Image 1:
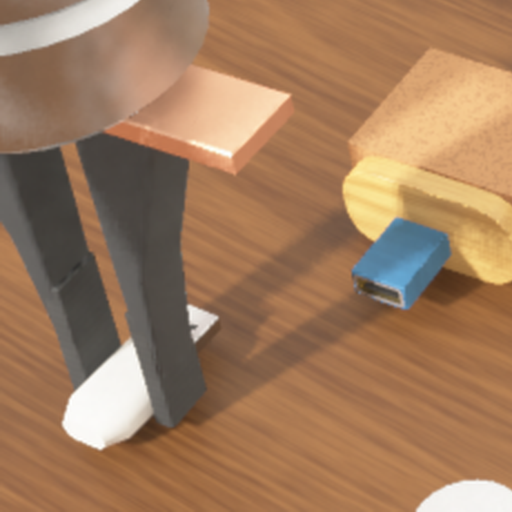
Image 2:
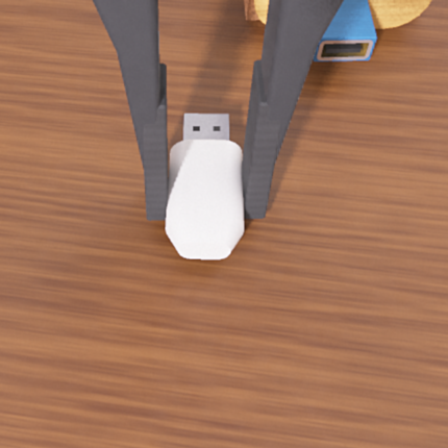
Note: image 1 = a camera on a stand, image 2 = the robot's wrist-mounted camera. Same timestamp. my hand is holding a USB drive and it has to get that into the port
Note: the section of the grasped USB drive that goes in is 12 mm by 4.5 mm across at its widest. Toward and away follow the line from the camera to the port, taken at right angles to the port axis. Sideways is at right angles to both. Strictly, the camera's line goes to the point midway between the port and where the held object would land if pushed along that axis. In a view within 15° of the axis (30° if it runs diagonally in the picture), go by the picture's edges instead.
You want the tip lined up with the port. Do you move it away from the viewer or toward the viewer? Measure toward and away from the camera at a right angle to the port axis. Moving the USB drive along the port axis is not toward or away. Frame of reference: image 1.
Toward

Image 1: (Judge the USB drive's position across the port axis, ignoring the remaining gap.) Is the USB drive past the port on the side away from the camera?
Yes

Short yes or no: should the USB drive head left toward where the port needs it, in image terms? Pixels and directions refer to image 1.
No

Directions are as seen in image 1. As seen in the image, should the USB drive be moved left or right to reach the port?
Right

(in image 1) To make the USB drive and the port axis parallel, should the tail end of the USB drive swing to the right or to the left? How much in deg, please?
Right, 3°

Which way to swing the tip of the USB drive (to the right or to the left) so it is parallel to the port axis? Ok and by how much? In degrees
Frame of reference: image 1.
Left, 3°

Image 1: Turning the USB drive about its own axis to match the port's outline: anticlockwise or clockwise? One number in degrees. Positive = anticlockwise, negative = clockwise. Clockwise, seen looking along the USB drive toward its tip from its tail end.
-1

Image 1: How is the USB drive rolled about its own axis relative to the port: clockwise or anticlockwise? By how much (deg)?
Anticlockwise, 1°
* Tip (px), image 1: (201, 314)
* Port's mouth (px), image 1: (378, 291)
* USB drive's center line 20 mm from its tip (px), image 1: (148, 368)
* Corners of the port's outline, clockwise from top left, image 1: (356, 277), (398, 291), (401, 304), (359, 290)
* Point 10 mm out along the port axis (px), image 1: (356, 318)
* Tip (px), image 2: (206, 119)
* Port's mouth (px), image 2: (344, 50)
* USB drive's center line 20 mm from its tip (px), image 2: (205, 176)
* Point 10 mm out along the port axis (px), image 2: (349, 75)
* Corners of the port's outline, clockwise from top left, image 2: (323, 43), (369, 42), (365, 56), (320, 57)
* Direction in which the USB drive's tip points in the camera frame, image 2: [0.08, -0.84, 0.53]
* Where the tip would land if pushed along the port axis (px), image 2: (203, 63)
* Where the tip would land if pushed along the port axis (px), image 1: (252, 256)
